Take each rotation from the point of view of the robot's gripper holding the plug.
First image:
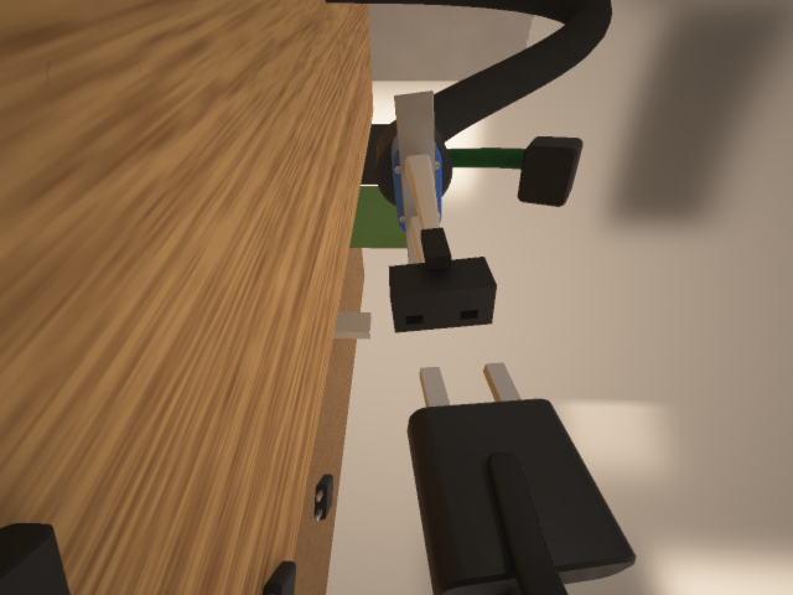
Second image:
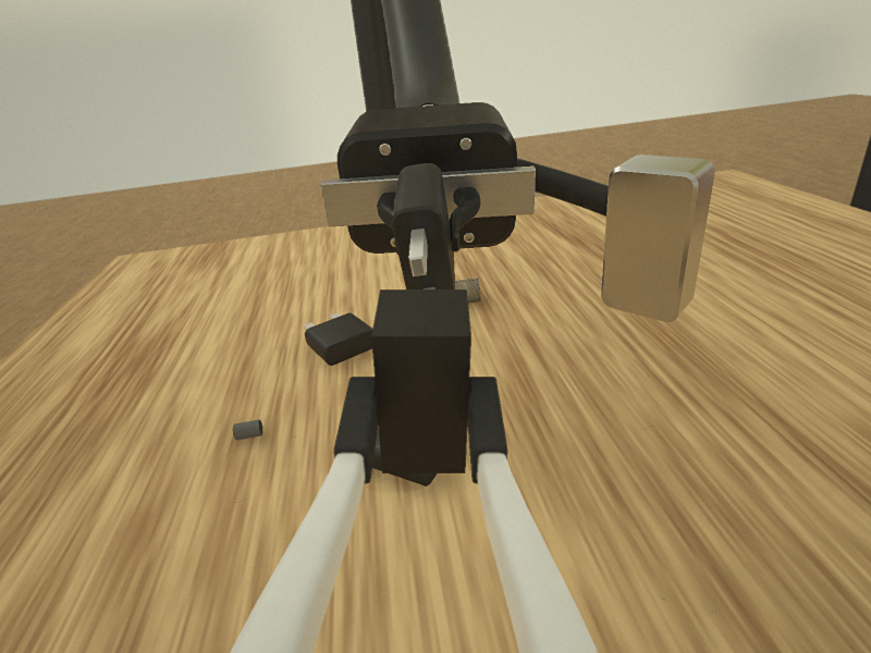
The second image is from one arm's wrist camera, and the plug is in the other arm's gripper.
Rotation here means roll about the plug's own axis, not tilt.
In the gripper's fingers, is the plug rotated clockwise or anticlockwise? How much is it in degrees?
5.1° clockwise
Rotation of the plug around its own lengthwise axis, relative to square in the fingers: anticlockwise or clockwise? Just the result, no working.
clockwise
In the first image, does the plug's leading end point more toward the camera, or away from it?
away
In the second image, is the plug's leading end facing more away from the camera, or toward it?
toward
